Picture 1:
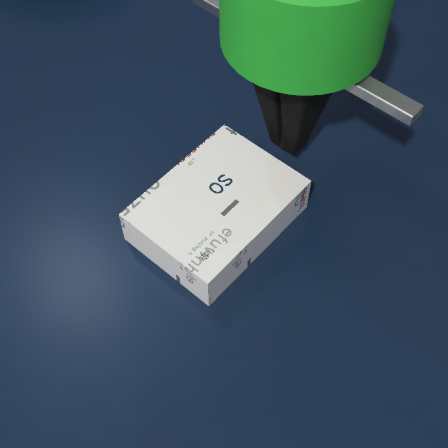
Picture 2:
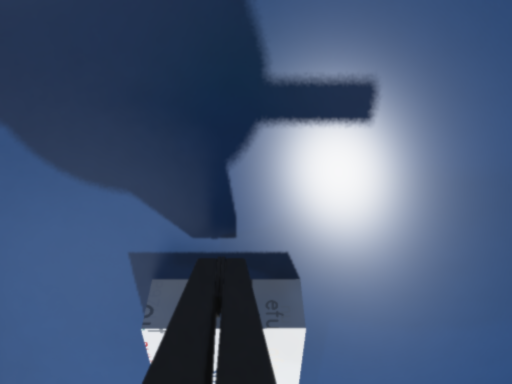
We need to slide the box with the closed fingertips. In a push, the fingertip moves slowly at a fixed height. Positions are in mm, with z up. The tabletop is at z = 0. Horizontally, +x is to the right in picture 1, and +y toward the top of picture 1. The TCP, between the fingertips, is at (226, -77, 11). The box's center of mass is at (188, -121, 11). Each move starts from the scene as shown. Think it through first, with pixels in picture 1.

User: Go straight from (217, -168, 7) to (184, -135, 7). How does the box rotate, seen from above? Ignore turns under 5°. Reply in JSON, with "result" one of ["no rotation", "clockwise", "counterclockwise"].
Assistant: Center of mass: (217, 210)
Path: (280, 297) to (209, 236)
Looking along the push, its line passes 12 mm left of the center of mass.
Pushing on the left turns it clockwise.
Answer: {"result": "clockwise"}

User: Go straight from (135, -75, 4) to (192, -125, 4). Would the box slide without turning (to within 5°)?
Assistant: Center of mass: (217, 210)
Path: (121, 148) to (225, 223)
The line of the push goes through the center of mass.
That leaves almost no lever to turn it.
Answer: Yes.
